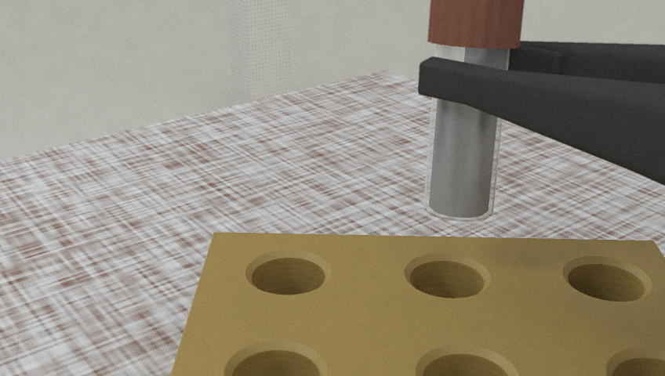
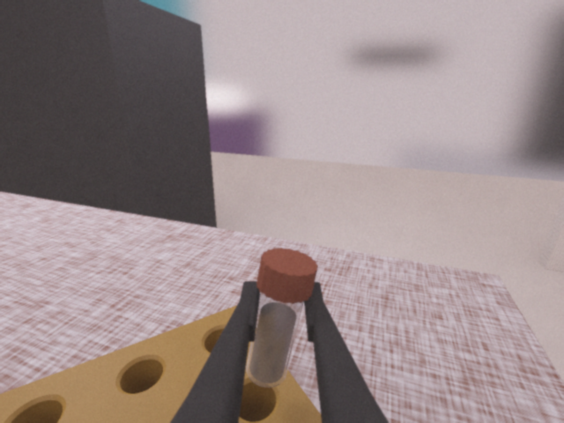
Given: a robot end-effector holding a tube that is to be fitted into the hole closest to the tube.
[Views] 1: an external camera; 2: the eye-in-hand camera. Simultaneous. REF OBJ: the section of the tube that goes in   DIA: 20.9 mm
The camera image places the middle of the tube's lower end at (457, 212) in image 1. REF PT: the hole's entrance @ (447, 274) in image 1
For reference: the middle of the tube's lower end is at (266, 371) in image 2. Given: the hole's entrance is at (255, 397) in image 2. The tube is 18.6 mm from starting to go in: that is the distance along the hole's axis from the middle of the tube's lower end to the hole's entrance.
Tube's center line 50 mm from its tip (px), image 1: (472, 45)
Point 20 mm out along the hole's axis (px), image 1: (452, 216)
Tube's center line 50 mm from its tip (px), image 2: (284, 287)
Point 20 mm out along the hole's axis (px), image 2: (254, 370)
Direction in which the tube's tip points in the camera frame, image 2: [-0.19, 0.94, 0.29]
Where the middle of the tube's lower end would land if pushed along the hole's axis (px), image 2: (266, 396)
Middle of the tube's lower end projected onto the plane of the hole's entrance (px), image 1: (453, 265)
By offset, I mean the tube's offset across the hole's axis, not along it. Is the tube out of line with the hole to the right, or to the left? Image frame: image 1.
right
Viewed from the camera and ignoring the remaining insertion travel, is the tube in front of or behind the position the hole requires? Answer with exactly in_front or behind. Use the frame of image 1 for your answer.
behind
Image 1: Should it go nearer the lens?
Yes
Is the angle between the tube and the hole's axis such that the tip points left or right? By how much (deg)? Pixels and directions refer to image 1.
Left, 0.2°
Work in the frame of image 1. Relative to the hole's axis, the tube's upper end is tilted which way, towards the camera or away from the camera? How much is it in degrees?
Away, 10.7°
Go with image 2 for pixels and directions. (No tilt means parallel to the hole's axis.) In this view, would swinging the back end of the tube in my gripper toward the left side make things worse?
No
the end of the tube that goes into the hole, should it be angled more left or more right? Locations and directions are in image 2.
right
